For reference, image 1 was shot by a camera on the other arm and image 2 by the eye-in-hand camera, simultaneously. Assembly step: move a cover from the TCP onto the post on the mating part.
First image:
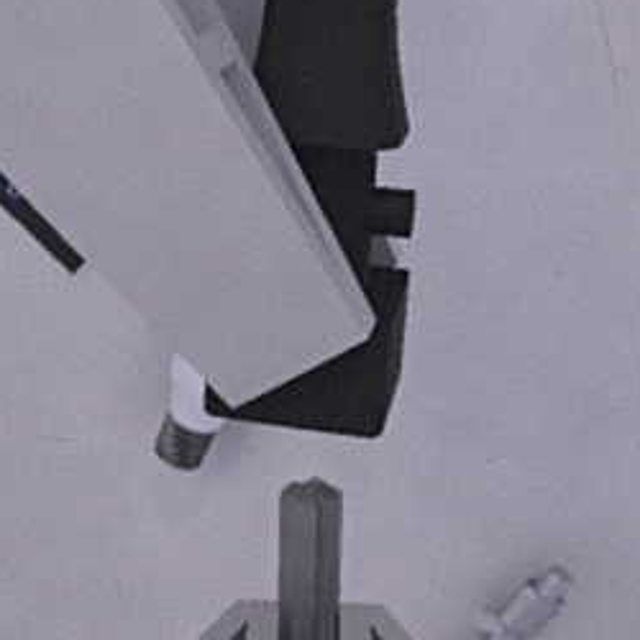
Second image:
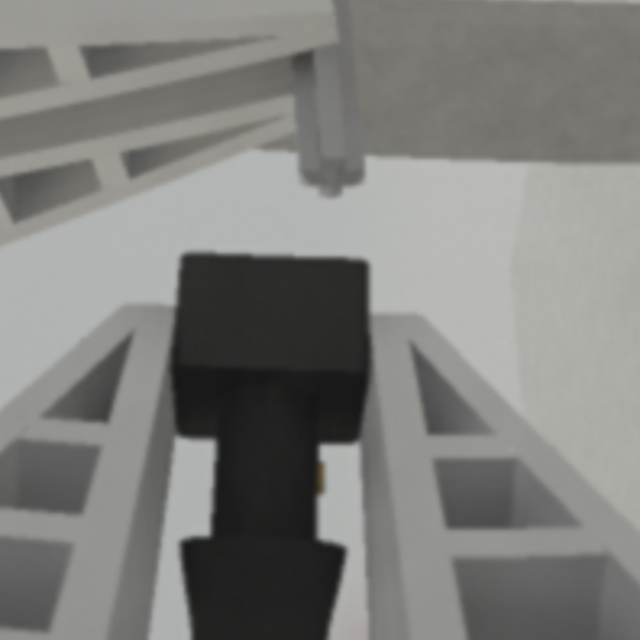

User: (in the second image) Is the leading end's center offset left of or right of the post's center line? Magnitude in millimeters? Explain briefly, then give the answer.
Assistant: Leading end at (273, 297), post at (332, 186)
Gap along the axis ≈ 12.8 mm
Pushed straight on, it lands at (268, 190)
Its miss has a component of 64.0 px left
Scale that way ≈ 9.96 px/mm
Offset = 64.0 / 9.96 = 6.4 mm
Answer: 6.4 mm left
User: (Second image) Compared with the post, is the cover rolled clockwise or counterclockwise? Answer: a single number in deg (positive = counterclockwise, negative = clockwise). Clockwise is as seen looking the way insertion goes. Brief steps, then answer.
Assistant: Across its leading end, its midline runs from (182, 293) to (364, 300)
Matched to the post, that would run from (182, 293) to (364, 300)
So it's rolled about 0°
Answer: 0
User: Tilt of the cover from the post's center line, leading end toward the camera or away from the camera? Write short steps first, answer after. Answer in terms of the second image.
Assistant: Leading end at (273, 297)
30 mm back along its center line: (261, 594)
If it were straight, that would be at (286, 589)
The difference has a component of 5.8 px away from the camera
At about 3.8 px/mm, that's 5.8 / 3.8 = 1.5 mm
Its tail end leans asin(1.5 / 30) = 3° that way, so its leading end points toward the camera
Answer: toward
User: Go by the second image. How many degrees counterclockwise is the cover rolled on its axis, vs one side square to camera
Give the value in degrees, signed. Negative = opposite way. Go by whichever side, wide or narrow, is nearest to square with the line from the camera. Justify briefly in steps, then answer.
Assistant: Across its leading end, its midline runs from (182, 293) to (364, 300)
Square to the camera, that would run from (182, 293) to (364, 300)
So it's rolled about 0°
Answer: 0
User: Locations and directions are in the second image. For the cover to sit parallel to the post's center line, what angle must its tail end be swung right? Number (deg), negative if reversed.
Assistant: 4
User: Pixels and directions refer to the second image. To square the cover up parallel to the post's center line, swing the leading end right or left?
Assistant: left
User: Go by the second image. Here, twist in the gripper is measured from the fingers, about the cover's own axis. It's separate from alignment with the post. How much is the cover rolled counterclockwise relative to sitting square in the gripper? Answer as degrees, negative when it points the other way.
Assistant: 0
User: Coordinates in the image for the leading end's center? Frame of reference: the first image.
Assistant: (306, 393)
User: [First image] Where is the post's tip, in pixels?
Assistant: (312, 483)
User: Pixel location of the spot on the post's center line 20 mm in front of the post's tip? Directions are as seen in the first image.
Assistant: (316, 308)
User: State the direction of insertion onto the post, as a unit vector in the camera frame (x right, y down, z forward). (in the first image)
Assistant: [-0.02, 1.00, 0.07]
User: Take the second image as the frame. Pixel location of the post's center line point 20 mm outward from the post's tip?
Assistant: (346, 359)
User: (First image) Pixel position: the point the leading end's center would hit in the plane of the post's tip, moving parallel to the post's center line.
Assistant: (303, 507)
